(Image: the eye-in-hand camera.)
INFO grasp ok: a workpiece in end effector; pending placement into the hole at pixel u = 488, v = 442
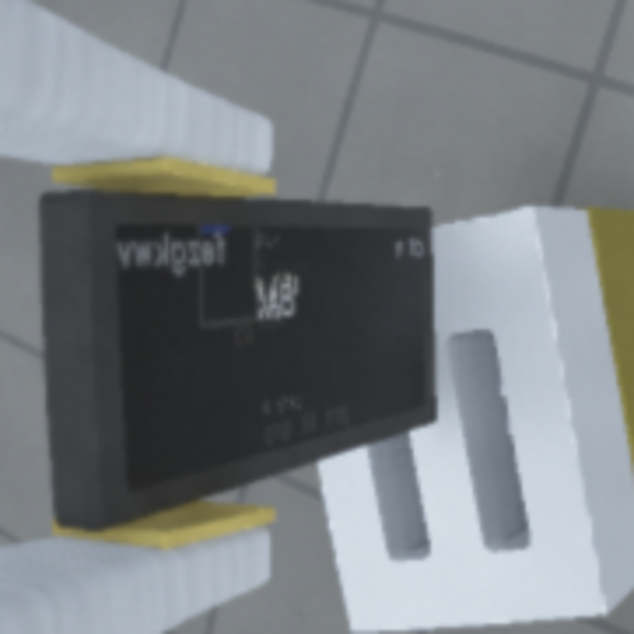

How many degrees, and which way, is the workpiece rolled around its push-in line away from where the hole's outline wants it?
10° clockwise.
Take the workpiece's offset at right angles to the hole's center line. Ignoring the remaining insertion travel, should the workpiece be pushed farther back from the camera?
No.
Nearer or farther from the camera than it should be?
farther
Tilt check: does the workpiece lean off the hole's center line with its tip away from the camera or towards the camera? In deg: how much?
1° away
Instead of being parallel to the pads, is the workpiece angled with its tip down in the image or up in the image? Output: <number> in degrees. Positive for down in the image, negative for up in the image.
-4
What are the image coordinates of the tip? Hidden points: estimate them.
[418, 315]
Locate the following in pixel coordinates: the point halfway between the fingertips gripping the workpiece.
[218, 350]
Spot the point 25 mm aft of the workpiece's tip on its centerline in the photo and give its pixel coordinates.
[334, 326]
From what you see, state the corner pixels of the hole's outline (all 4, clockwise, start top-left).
[444, 335], [492, 326], [533, 548], [484, 553]
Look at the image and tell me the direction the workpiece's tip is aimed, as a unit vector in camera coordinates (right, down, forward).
[0.33, -0.06, 0.94]
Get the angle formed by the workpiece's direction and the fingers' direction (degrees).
4
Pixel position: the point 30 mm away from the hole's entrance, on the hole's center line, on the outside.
[394, 479]
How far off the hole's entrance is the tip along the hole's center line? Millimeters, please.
2.4 mm
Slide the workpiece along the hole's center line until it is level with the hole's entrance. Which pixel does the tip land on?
[425, 314]
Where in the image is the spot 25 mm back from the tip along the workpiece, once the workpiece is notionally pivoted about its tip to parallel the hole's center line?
[332, 327]
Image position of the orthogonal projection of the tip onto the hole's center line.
[482, 444]
